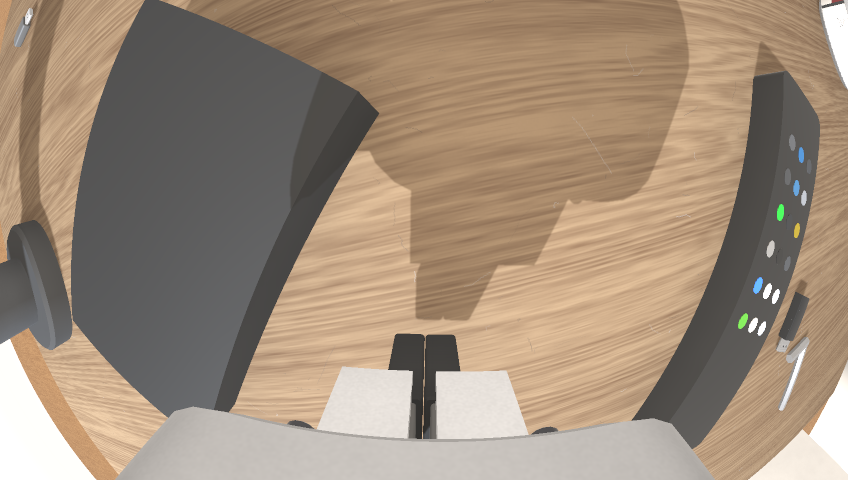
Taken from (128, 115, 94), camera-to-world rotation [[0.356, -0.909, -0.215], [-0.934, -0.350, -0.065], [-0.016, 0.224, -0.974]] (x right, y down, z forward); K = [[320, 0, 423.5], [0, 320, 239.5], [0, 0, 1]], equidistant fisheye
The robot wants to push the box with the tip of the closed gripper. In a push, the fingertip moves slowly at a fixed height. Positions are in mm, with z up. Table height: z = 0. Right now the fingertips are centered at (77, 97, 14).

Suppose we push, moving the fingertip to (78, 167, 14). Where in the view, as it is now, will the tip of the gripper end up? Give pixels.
(215, 269)

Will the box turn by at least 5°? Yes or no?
No
